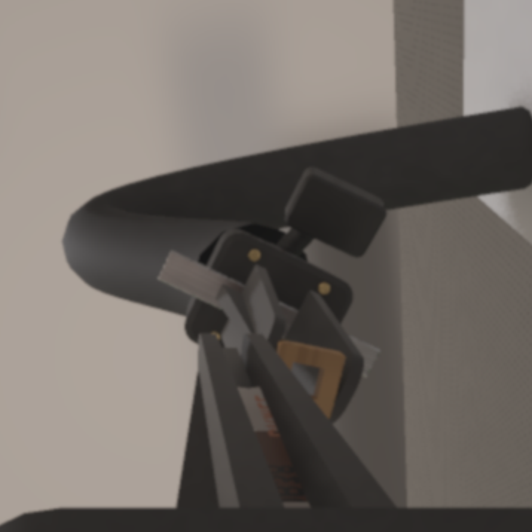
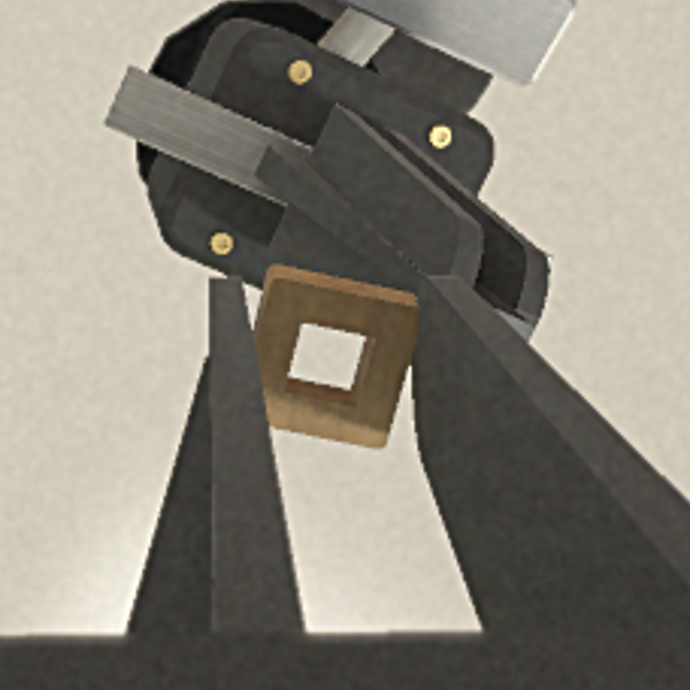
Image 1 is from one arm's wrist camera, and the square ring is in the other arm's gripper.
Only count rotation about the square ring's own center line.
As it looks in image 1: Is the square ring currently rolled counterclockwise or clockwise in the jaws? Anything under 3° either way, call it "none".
Counterclockwise
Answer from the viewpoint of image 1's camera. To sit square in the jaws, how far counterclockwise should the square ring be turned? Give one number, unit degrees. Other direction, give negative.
-13
